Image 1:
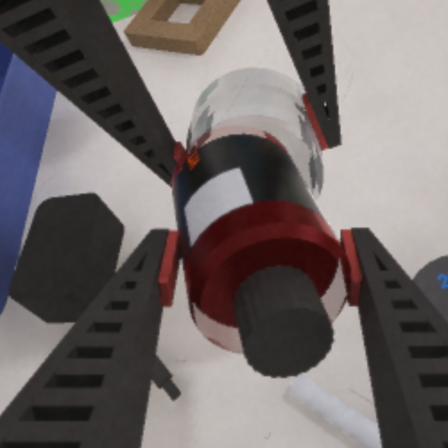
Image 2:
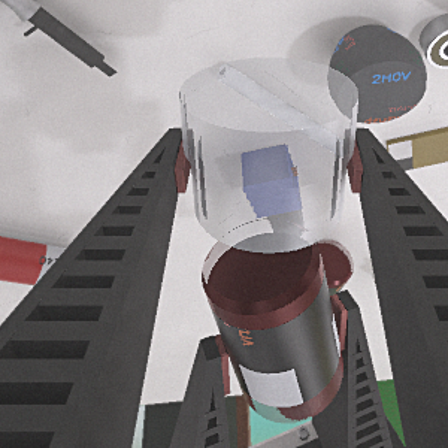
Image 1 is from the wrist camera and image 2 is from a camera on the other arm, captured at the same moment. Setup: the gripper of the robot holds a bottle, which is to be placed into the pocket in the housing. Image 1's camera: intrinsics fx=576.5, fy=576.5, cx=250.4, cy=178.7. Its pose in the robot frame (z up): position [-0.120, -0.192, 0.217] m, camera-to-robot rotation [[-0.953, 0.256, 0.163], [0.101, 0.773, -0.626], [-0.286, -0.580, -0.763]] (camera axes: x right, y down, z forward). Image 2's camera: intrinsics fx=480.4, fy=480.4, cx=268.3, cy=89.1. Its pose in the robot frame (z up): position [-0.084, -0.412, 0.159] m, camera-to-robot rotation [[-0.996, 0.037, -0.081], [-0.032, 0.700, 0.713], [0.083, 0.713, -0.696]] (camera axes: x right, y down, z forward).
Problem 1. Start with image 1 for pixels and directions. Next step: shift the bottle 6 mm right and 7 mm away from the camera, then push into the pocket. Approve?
No. Tilt the bottle's rear end 11.4 degrees left and 2.8 degrees away from the camera, pivoting on its leading end. Then make that move, and guide it straight in.
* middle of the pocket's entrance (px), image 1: [254, 178]
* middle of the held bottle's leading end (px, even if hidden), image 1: [232, 179]
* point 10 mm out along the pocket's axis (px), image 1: [254, 196]
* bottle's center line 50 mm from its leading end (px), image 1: [274, 300]
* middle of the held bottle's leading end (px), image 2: [258, 256]
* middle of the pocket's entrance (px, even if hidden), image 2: [268, 199]
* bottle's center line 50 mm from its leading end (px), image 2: [292, 371]
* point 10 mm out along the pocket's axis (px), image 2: [268, 228]
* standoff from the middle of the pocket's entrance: 12 mm
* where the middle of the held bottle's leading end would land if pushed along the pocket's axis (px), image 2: [258, 220]
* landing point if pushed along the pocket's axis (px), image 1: [234, 157]
